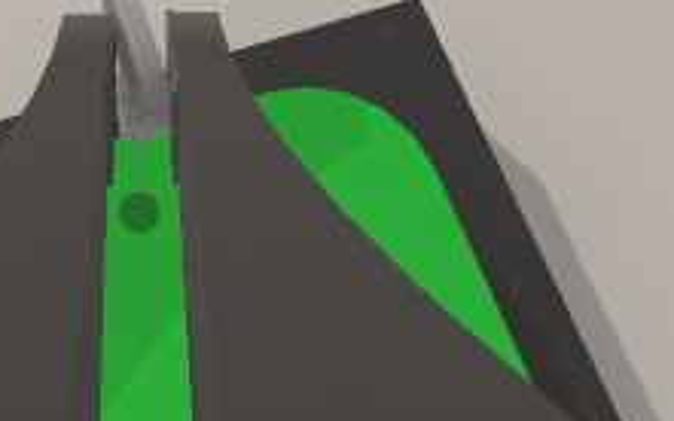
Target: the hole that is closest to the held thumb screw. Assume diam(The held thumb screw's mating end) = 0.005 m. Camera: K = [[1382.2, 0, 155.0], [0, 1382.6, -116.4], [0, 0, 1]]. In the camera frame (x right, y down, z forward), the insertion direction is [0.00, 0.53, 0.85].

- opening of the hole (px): [139, 212]
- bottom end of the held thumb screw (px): [138, 126]
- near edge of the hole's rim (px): [140, 232]
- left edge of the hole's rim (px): [118, 212]
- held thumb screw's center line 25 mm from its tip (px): [136, 38]
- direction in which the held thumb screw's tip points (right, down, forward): [0.00, 0.53, 0.84]
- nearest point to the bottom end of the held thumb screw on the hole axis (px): [138, 148]
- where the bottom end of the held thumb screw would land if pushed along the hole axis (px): [139, 192]

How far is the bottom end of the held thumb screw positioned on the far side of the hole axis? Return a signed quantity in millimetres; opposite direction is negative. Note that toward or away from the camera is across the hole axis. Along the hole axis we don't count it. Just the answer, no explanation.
2.8

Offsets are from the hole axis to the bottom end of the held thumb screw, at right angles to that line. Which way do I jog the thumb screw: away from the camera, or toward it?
toward
